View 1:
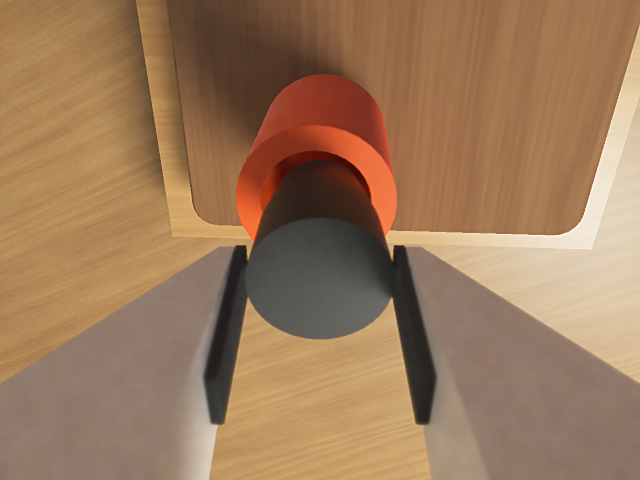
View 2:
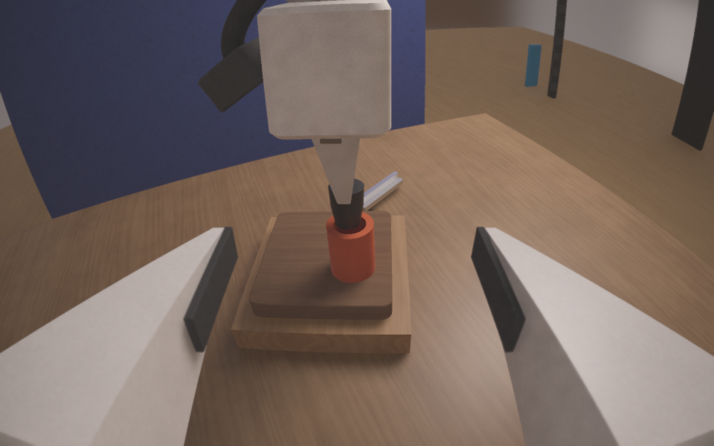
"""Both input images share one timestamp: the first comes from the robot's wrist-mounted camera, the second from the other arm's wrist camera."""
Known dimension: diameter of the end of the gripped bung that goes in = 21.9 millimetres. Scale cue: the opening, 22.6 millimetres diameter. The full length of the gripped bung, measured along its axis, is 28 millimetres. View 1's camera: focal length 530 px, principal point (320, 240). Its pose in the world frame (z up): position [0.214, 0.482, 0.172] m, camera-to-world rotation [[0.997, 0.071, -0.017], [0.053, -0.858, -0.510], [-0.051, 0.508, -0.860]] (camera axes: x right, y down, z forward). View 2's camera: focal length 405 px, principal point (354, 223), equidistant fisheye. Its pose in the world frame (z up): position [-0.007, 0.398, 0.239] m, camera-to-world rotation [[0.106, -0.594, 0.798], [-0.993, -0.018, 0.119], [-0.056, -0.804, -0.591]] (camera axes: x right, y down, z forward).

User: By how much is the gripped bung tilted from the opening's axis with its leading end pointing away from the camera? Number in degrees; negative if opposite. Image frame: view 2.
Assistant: -3
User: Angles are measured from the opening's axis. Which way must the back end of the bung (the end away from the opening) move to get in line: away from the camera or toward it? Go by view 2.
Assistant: Toward it
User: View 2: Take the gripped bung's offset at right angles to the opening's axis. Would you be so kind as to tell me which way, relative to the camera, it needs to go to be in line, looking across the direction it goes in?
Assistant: Toward the camera
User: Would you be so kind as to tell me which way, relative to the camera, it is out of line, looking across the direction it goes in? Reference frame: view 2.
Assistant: Away from the camera
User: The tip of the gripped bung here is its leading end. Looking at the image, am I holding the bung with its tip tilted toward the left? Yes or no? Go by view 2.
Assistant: Yes
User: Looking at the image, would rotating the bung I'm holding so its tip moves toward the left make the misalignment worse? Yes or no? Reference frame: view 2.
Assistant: Yes
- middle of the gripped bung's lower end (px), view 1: (320, 199)
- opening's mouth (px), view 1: (315, 203)
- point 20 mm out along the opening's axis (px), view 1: (309, 256)
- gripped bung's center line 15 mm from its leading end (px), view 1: (320, 238)
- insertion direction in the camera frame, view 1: [0.05, -0.51, 0.86]
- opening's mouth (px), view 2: (349, 224)
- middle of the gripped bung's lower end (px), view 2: (347, 222)
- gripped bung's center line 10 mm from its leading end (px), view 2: (347, 209)
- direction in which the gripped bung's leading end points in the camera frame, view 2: [0.03, 0.83, 0.55]
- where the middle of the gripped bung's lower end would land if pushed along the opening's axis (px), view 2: (347, 223)
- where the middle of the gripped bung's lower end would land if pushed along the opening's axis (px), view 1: (320, 197)
